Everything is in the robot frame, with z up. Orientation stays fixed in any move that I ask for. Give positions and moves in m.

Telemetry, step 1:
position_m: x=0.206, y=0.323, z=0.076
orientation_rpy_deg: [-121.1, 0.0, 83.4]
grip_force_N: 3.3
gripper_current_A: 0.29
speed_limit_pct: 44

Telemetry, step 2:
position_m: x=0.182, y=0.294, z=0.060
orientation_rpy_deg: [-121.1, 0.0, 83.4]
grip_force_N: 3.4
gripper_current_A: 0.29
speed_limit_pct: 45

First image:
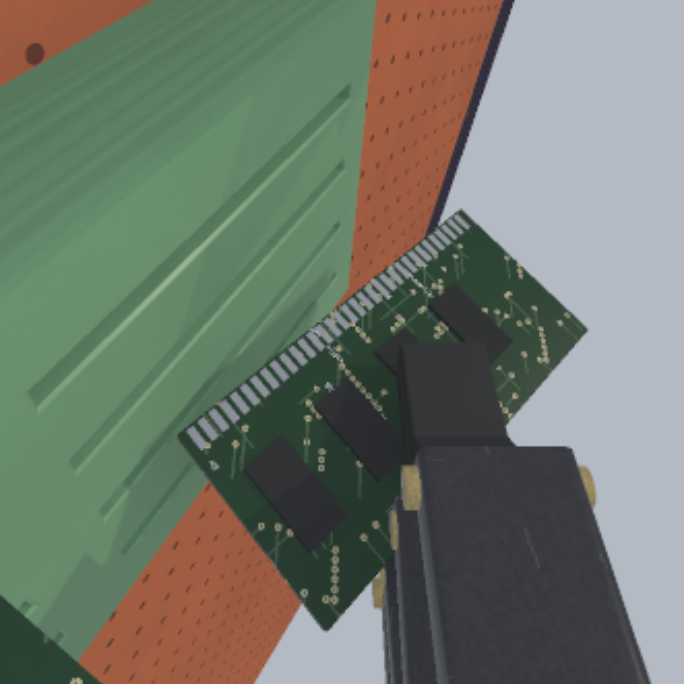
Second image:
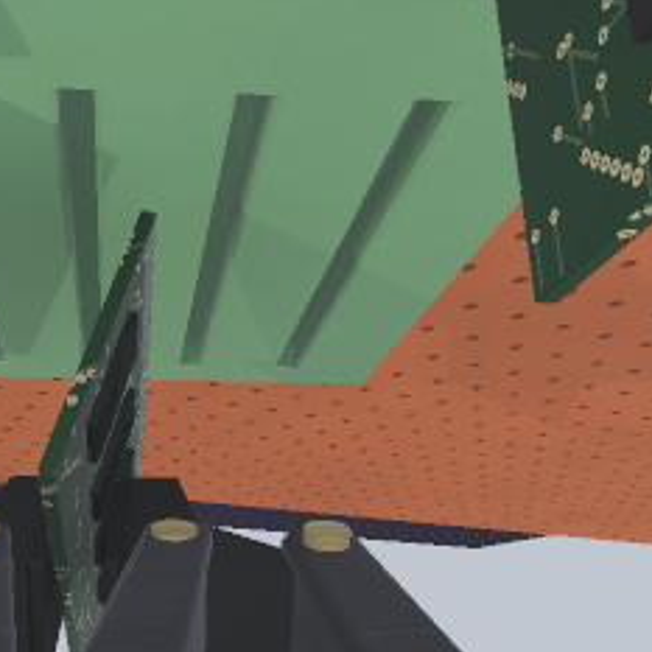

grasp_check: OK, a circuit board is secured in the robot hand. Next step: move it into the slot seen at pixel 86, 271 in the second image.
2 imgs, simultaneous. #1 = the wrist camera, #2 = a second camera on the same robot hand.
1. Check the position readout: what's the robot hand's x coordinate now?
0.182 m

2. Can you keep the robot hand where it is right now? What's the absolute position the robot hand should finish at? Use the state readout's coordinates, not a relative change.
x=0.182, y=0.294, z=0.060

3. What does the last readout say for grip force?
3.4 N
